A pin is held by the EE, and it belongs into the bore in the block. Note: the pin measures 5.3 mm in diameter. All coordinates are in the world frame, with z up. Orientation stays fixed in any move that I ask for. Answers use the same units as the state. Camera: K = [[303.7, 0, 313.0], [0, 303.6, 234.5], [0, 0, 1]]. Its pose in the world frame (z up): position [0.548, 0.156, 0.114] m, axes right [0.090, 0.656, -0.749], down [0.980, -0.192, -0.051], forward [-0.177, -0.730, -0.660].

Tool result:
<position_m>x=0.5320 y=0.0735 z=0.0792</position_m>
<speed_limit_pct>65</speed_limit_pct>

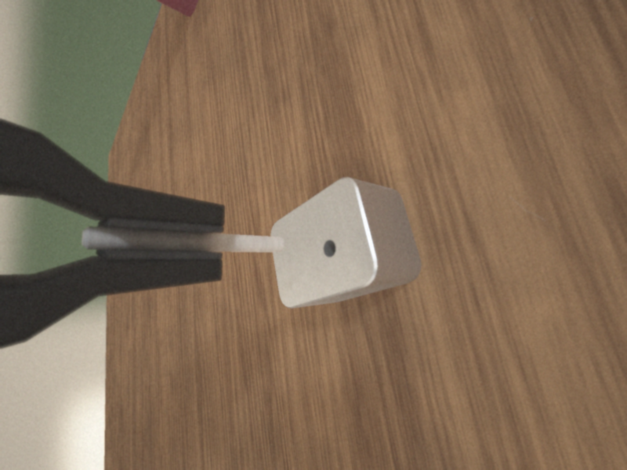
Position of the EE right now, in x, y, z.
x=0.5320 y=0.0735 z=0.0792
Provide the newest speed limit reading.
65%
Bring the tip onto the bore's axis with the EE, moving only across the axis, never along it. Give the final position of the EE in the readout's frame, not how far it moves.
x=0.5328 y=0.0733 z=0.0792
